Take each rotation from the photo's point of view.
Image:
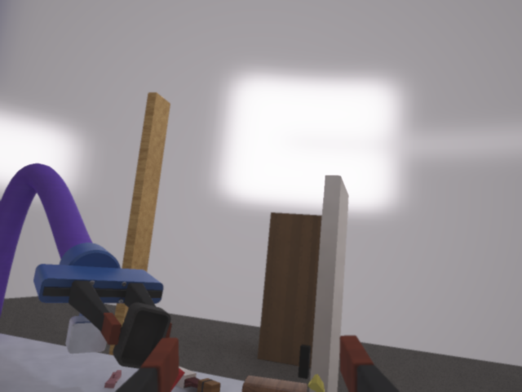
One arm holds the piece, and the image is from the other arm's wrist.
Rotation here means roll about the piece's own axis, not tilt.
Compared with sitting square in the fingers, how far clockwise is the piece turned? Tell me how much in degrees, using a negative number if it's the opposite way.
11

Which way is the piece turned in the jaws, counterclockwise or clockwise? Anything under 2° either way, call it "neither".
Clockwise
